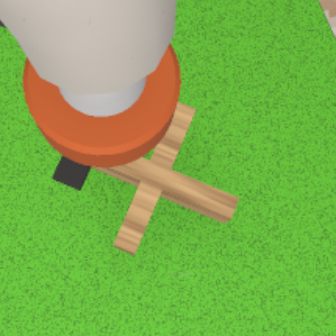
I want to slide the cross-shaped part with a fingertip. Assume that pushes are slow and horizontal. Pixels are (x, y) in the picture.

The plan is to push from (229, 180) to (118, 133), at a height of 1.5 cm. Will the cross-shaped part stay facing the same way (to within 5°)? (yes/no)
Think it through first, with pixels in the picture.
In the picture, it goes mostly left.
The center of mass is at (154, 178).
The push's line passes above the center of mass.
Pushing left, above the center of mass, turns it counterclockwise.
Answer: no
